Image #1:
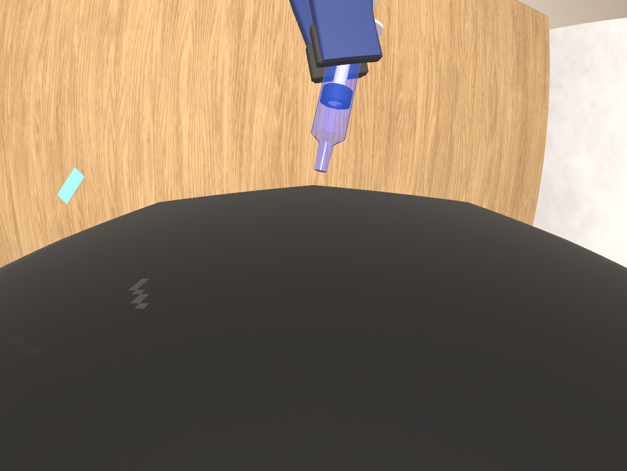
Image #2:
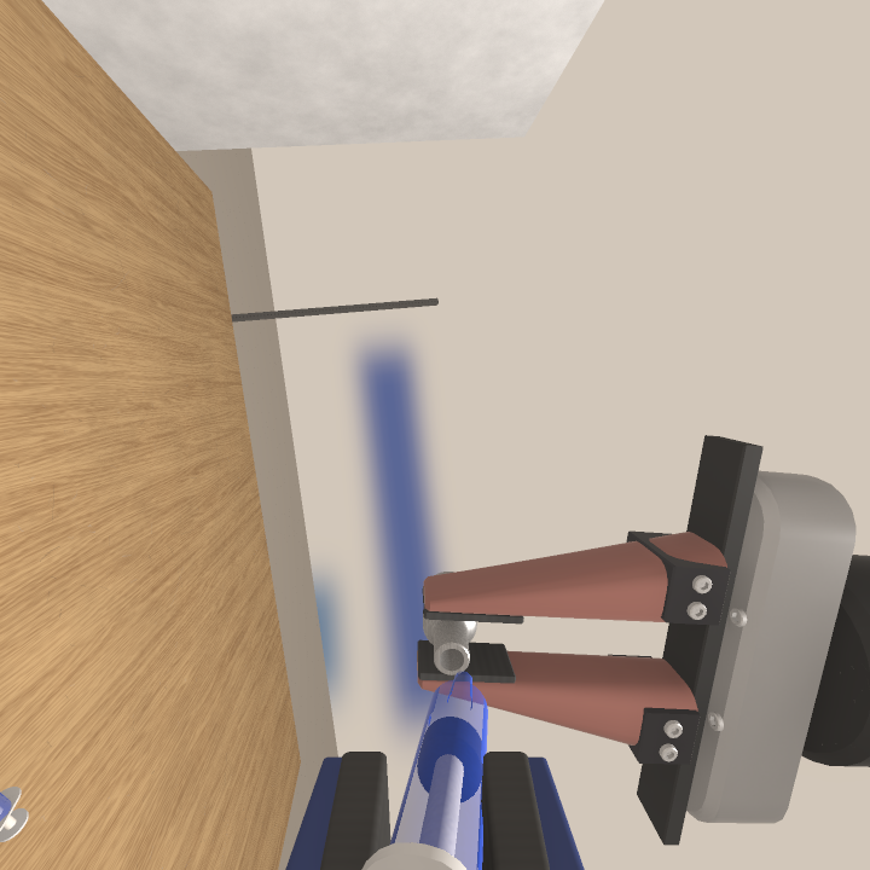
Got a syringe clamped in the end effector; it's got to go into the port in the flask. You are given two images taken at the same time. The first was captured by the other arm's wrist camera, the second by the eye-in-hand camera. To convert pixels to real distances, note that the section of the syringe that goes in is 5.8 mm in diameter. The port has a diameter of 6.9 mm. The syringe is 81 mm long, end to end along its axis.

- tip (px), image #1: [320, 171]
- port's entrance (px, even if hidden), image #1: [313, 200]
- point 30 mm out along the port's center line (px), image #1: [312, 121]
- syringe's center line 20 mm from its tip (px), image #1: [331, 120]
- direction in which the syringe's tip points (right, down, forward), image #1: [-0.21, 0.98, 0.03]
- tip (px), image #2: [463, 680]
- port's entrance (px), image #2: [451, 659]
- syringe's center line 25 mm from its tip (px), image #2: [453, 742]
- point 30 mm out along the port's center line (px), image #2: [457, 754]
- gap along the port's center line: 11.2 mm
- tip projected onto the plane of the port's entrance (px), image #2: [460, 651]
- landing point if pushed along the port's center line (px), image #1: [320, 201]
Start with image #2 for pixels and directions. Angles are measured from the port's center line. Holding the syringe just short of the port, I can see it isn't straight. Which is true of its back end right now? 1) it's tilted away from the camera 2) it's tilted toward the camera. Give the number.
2
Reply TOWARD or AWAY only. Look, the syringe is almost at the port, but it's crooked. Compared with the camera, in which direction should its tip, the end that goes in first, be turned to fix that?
TOWARD
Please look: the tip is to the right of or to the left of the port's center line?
right
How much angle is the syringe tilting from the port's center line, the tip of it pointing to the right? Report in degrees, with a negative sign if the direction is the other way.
+7
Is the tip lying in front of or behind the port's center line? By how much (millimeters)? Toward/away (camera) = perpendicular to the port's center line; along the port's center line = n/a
2.3 mm in front
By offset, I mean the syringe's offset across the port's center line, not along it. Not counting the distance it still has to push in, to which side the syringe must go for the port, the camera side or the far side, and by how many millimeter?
To the far side, 2.3 mm.
